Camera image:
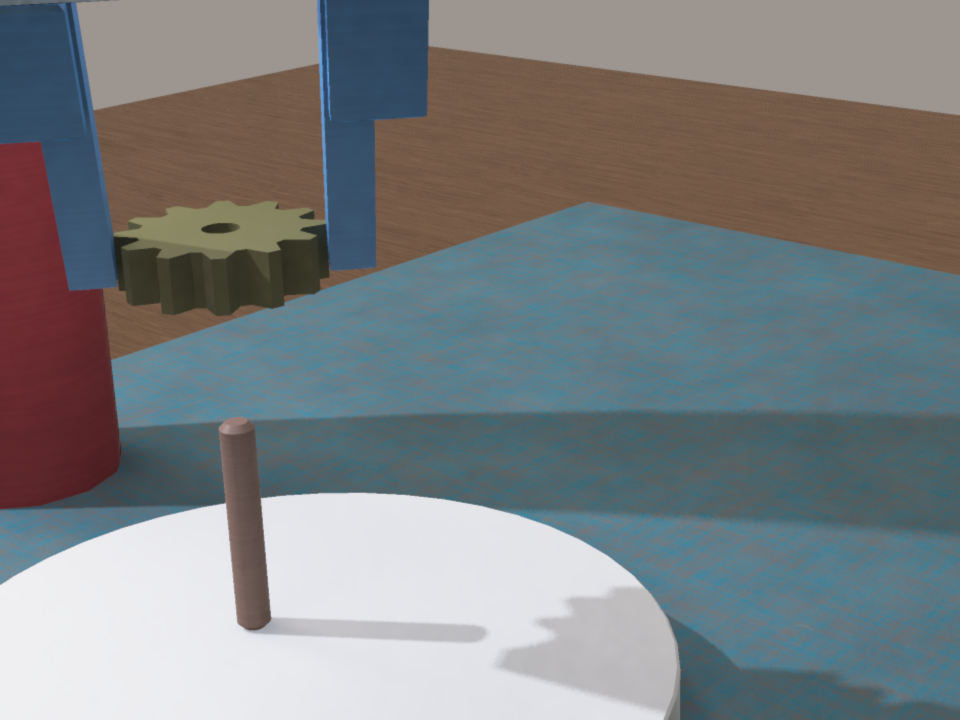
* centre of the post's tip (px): (236, 421)
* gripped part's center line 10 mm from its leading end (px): (221, 242)
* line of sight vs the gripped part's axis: 72 deg
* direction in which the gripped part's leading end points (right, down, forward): [0.03, 0.93, 0.35]
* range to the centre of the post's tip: 41.5 cm
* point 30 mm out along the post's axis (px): (225, 306)
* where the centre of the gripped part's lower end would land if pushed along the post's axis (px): (237, 420)
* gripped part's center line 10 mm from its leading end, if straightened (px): (221, 242)
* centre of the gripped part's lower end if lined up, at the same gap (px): (223, 282)
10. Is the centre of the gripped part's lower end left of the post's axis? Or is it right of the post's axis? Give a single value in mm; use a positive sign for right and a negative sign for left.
0
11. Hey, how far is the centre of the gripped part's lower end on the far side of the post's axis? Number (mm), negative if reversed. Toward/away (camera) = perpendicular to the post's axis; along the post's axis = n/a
+1
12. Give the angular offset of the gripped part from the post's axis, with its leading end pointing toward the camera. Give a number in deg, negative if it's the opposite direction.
0
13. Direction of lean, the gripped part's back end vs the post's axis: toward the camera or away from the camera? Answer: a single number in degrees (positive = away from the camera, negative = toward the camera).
0
